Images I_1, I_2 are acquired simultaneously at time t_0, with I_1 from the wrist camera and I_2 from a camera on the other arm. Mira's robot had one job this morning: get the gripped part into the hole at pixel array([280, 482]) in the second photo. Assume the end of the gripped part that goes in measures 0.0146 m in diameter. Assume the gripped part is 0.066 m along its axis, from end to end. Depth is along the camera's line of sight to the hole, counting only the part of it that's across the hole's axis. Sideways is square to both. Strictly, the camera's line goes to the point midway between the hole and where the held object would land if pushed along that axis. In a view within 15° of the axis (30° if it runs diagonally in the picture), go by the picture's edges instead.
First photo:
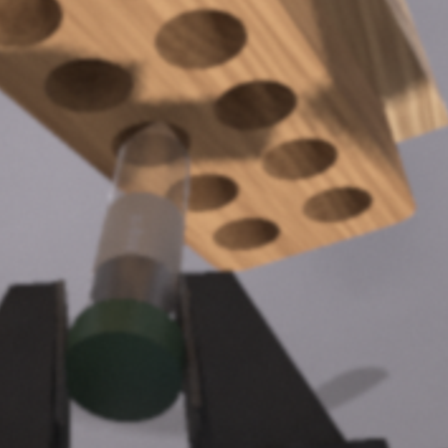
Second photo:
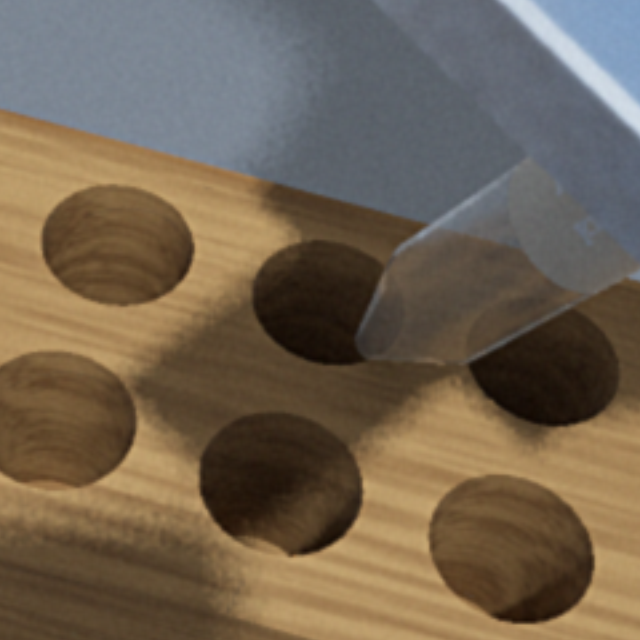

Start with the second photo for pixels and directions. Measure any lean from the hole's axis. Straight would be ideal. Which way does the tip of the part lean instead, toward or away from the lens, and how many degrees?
Away from the lens, 2°
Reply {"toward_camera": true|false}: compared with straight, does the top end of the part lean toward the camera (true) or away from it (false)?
{"toward_camera": true}
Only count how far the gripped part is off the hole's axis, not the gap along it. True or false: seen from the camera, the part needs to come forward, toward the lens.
True
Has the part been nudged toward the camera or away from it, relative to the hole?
Away from it
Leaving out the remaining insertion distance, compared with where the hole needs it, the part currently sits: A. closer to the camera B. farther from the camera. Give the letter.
B
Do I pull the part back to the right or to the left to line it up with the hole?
left
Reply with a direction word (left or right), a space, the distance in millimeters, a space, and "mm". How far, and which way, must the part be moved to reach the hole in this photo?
left 4 mm
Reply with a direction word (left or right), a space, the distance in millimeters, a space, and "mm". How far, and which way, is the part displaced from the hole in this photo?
right 4 mm
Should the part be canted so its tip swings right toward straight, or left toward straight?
Right
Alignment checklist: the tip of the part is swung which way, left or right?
left
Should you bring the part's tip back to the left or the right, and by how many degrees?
The right, 25°
